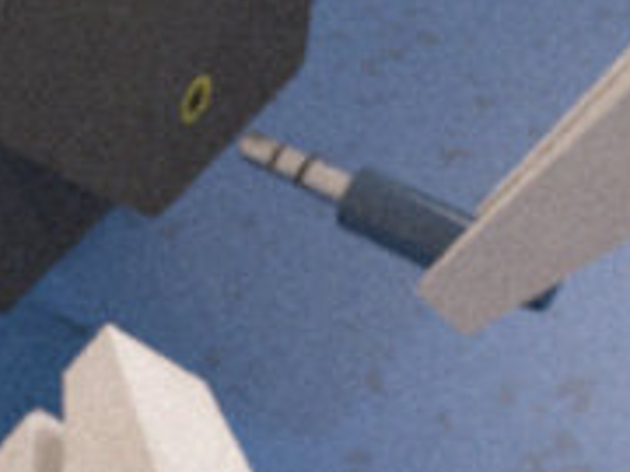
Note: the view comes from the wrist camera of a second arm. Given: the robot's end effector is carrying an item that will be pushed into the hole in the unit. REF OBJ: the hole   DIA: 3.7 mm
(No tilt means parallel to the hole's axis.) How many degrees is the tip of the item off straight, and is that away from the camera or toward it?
2°, away from the camera

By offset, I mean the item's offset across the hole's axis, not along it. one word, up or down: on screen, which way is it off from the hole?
down

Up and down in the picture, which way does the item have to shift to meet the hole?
Up

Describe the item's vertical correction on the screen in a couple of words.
Move it up
